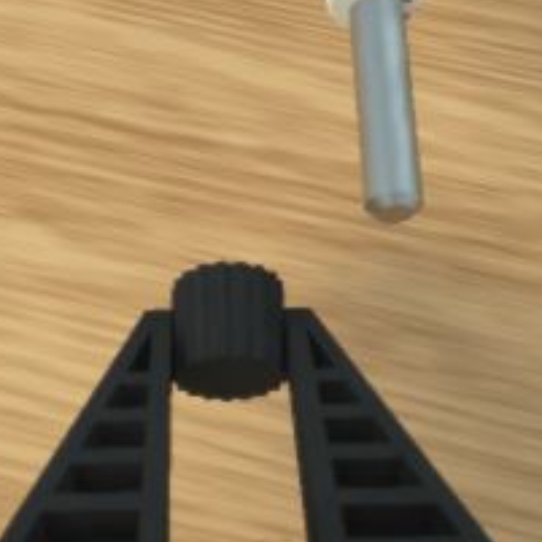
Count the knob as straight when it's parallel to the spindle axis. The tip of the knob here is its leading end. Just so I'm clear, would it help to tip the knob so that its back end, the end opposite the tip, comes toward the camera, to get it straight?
No

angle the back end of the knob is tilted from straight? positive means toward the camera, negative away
+4°

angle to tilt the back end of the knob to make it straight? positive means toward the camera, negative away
-4°

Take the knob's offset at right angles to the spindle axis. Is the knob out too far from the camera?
Yes

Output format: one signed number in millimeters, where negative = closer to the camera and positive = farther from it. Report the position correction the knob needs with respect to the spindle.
-18.2

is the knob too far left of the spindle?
yes

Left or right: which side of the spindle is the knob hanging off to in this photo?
left
